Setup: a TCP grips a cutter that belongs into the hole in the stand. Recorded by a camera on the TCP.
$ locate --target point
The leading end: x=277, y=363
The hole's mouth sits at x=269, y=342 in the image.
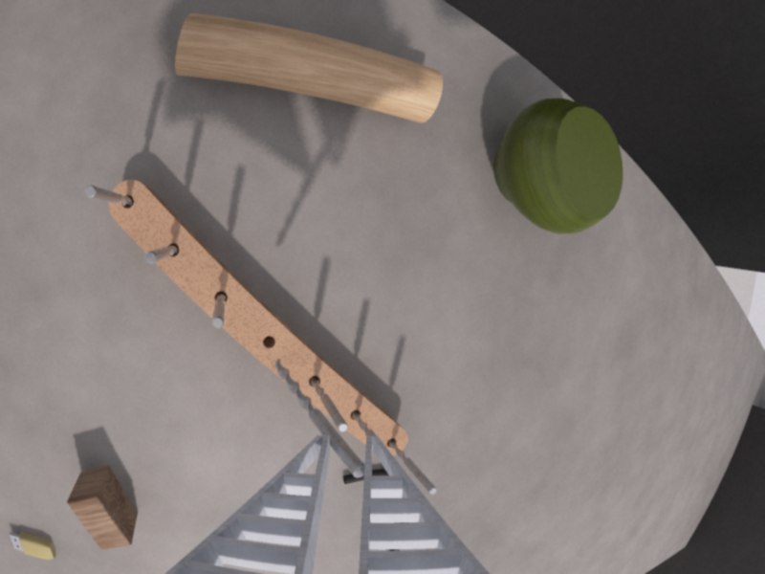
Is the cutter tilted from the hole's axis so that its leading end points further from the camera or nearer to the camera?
Nearer
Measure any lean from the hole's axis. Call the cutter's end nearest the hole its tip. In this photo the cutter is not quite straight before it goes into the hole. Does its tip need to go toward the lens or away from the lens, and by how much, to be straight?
Away from the lens, 11.4°
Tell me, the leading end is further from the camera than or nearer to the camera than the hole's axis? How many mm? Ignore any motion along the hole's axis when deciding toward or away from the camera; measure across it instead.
Nearer, 1.0 mm
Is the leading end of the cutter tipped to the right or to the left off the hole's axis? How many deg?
Left, 7.7 degrees
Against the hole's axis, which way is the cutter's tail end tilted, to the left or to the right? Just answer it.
Right
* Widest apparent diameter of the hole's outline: 12 px
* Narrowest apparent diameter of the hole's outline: 12 px
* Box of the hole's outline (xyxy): [263, 336, 275, 348]
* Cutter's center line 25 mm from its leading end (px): x=301, y=396
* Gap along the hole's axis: 32.4 mm
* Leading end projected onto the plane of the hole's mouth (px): x=268, y=340
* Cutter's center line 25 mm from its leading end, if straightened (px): x=287, y=388
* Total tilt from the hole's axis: 13.7 degrees
